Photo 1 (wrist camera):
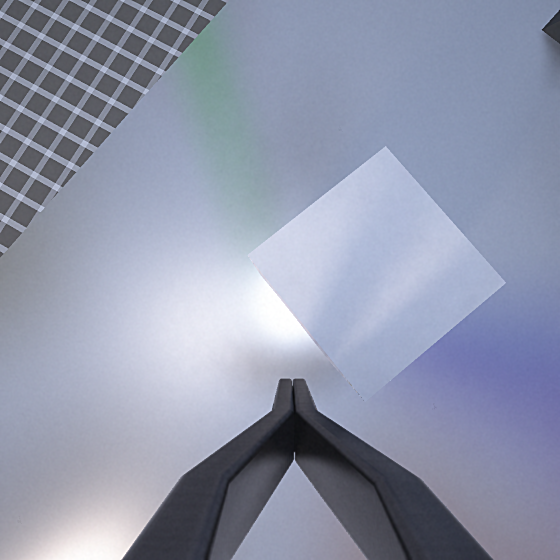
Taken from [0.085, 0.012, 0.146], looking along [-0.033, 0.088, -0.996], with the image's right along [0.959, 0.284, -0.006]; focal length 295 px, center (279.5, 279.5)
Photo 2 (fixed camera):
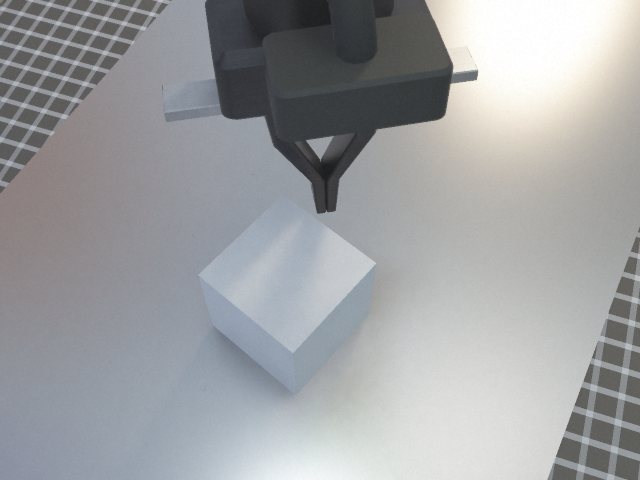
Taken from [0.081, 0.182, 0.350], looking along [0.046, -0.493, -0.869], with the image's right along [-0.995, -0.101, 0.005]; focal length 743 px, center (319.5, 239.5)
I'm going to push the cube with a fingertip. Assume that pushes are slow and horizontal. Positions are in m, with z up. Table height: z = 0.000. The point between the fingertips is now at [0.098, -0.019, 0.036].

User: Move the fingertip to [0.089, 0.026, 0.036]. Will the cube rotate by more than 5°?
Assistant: Yes

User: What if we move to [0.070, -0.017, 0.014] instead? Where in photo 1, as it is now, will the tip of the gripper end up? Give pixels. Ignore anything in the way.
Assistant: [230, 359]

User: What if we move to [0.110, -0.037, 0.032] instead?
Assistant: [309, 454]

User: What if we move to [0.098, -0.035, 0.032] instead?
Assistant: [280, 437]
